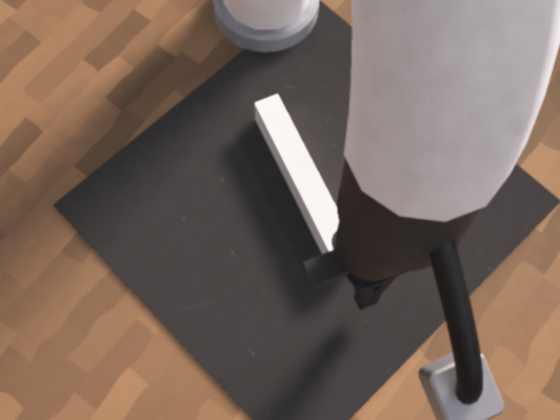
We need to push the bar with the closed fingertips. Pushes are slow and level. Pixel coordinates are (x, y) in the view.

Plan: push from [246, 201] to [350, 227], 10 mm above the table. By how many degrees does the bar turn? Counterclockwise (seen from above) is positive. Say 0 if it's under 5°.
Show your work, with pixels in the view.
In the view, it goes mostly right.
The center of mass is at [304, 181].
The push's line passes below the center of mass.
Pushing right, below the center of mass, turns it counterclockwise.
Answer: 22
